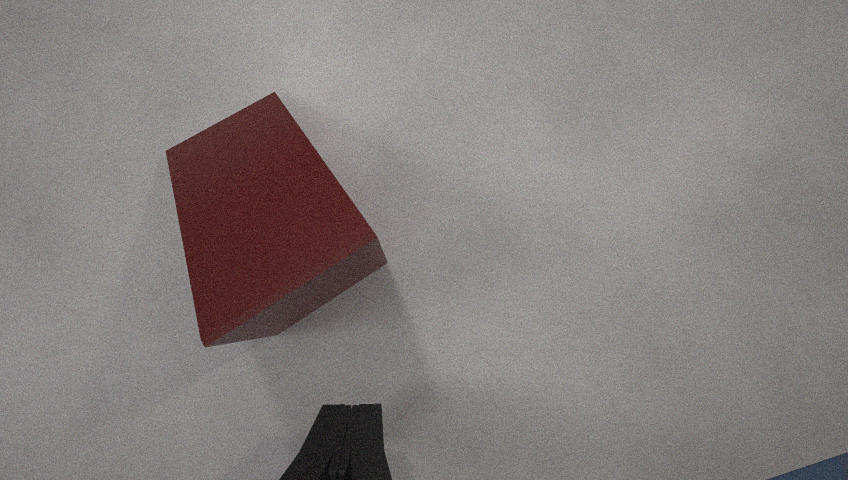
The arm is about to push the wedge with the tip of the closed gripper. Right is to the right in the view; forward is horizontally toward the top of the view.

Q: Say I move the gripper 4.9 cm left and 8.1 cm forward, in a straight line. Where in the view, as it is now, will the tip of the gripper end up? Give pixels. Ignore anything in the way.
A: (219, 180)

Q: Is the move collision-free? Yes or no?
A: No

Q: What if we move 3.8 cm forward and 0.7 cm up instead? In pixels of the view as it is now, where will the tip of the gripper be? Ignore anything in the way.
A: (354, 304)

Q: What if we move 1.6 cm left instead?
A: (300, 430)
